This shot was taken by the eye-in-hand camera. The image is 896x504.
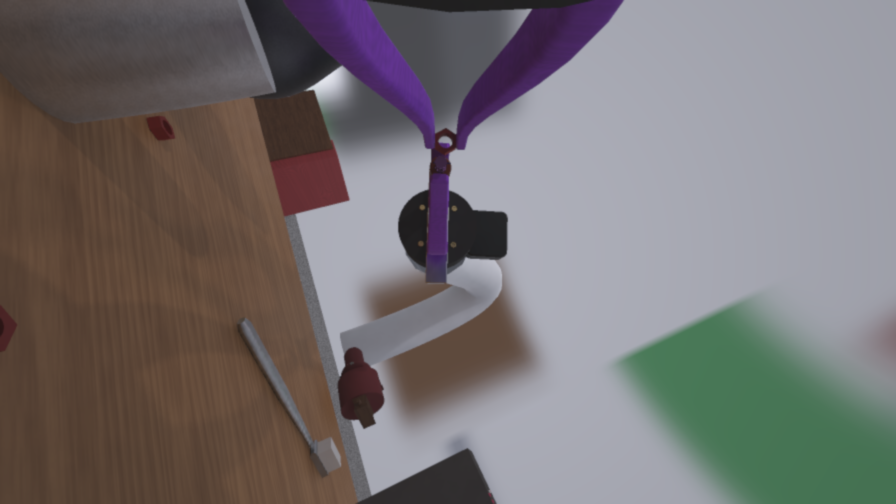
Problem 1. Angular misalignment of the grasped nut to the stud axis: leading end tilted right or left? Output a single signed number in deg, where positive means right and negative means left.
-2
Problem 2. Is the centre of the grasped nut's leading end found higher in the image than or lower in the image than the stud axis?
Higher
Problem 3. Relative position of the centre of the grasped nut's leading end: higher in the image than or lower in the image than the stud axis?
Higher
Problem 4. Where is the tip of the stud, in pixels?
(440, 162)
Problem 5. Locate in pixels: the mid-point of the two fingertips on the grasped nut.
(445, 139)
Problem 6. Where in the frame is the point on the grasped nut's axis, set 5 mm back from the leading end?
(445, 140)
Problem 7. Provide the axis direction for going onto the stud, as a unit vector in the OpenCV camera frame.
[-0.04, -0.11, 0.99]
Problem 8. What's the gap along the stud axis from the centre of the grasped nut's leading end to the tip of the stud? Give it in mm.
Unclear when looking along the axis: probably 0 to 11 mm. A look from the side would help.
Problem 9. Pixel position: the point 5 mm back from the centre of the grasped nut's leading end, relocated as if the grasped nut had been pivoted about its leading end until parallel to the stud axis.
(445, 140)
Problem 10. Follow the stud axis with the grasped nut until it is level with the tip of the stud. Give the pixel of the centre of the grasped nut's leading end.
(445, 143)
